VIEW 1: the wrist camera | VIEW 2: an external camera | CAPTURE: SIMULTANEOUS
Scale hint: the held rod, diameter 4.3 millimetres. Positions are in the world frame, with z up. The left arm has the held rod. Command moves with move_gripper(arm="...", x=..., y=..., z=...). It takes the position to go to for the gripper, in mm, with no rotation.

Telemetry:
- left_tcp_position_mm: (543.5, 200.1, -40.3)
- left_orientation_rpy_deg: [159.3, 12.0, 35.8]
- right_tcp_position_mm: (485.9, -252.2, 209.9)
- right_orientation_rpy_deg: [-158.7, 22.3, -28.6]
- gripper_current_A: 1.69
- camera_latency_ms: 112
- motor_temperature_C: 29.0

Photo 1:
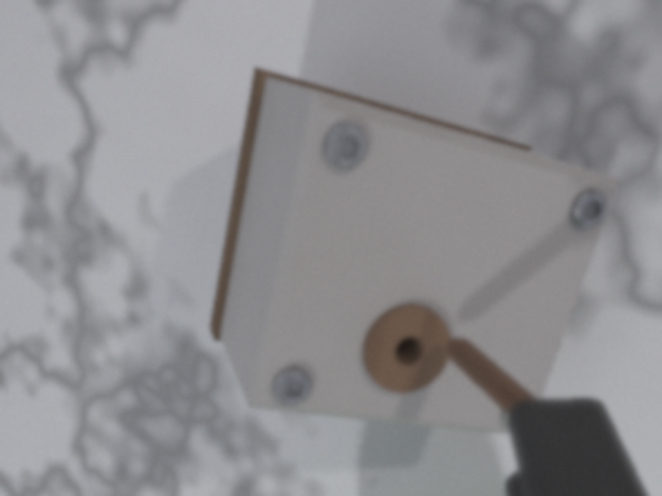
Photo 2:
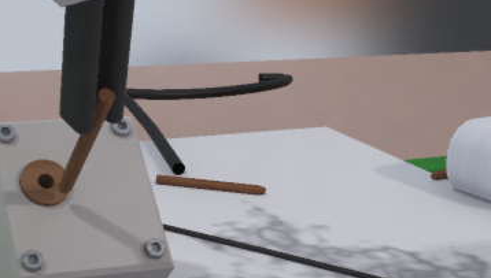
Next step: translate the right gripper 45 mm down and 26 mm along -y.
move_gripper(arm="right", x=485.9, y=-278.2, z=164.9)
